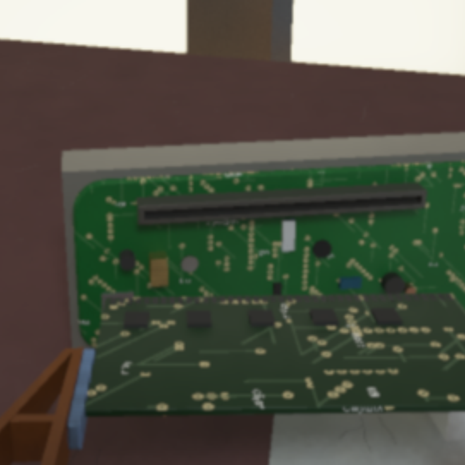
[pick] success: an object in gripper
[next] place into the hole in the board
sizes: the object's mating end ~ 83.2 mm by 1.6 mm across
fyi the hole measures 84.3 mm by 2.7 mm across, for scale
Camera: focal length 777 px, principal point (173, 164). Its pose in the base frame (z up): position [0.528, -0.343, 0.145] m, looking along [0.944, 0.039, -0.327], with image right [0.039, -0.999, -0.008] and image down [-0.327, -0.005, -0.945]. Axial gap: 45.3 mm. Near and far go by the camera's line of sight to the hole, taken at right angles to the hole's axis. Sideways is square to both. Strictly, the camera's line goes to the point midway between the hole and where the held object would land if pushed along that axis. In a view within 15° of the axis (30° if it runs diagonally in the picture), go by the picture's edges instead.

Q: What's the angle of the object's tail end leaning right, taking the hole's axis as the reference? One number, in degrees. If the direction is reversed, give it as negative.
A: -4.1

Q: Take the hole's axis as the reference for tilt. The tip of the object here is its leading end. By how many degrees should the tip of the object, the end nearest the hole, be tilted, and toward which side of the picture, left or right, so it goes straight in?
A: 4.1° to the left

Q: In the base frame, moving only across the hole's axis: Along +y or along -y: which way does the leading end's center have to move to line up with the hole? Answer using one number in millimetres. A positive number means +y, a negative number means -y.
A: -14

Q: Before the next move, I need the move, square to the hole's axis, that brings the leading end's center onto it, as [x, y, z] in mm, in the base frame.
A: [2.3, -13.6, 4.3]

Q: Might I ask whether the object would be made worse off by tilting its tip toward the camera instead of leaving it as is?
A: No

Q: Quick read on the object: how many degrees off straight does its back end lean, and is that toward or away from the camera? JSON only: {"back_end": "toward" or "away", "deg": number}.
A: {"back_end": "toward", "deg": 6.9}

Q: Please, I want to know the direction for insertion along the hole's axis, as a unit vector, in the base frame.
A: [0.99, 0.16, 0.00]

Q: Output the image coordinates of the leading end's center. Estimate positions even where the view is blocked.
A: (278, 298)

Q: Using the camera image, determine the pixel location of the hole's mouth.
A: (285, 207)

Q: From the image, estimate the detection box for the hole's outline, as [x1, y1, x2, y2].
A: [146, 195, 419, 219]

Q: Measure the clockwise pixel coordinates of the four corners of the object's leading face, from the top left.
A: (113, 297), (443, 292), (442, 298), (113, 303)

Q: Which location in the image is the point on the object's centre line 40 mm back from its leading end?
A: (306, 387)

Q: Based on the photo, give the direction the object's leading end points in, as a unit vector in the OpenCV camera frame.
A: [0.00, -0.26, 0.97]

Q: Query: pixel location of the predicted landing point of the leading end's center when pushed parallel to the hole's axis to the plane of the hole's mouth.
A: (239, 223)

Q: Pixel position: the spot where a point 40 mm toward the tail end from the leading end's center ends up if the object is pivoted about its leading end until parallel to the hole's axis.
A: (330, 398)
